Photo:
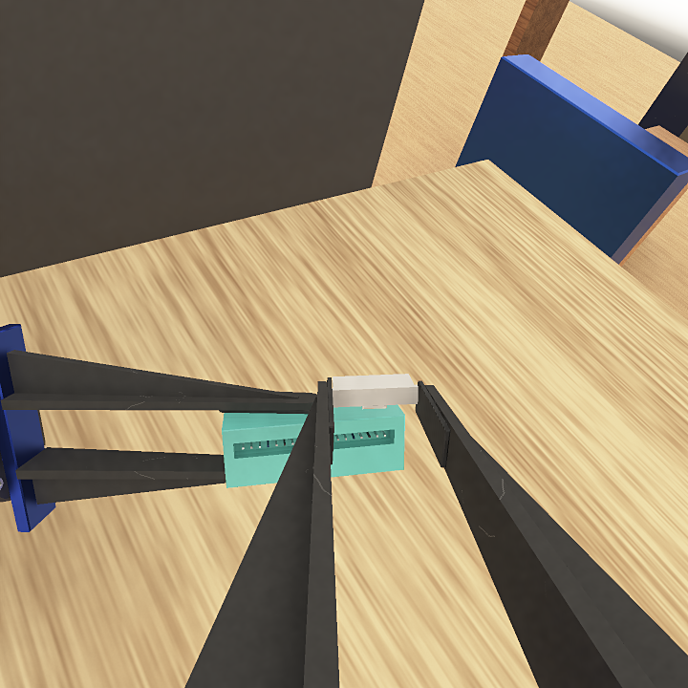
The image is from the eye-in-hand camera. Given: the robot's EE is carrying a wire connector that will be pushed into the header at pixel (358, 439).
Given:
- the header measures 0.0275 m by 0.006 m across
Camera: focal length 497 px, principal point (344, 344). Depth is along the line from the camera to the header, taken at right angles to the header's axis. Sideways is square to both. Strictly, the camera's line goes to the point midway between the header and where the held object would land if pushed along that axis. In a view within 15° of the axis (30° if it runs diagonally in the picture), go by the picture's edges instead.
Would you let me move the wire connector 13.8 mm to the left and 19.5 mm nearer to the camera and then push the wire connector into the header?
No. That move goes the wrong way. Swing the wire connector's tail end 7 deg to the right and 3 deg further from the camera, pivoting on its leading end. Move the wire connector 13.8 mm to the left and 19.5 mm further from the camera. Then slide it straight in.

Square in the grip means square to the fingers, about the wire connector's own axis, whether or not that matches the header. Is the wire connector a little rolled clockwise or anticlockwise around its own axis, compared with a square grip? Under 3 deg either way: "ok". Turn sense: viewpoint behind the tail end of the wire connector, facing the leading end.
anticlockwise

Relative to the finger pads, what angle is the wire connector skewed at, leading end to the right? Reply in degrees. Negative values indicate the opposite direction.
0
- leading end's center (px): (370, 382)
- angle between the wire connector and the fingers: 0 deg
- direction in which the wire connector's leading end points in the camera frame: [-0.04, -0.27, 0.96]
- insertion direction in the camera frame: [-0.17, -0.26, 0.95]
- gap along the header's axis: 3.1 mm
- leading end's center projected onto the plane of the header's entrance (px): (368, 379)
